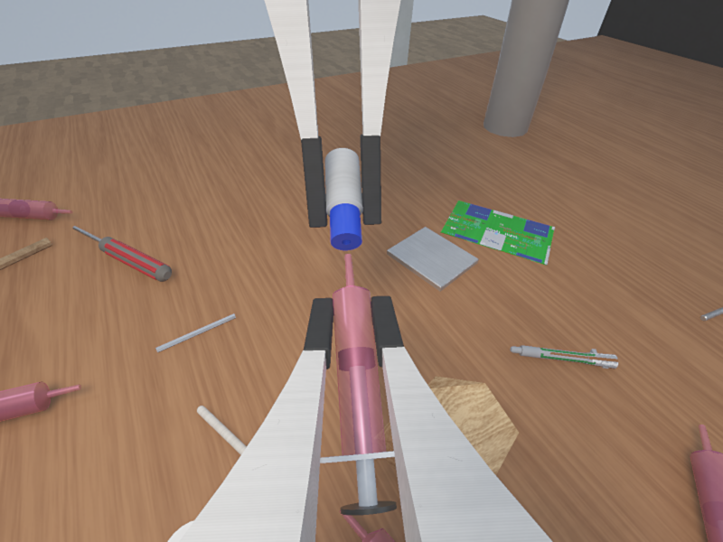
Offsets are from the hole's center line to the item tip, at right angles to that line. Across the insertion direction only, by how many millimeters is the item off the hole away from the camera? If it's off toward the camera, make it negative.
+2 mm

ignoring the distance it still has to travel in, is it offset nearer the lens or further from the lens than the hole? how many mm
further from the lens, 2 mm

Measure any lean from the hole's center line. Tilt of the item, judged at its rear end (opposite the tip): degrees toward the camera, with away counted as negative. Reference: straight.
-4°

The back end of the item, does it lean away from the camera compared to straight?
Yes

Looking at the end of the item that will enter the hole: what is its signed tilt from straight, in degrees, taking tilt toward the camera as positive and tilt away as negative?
4°
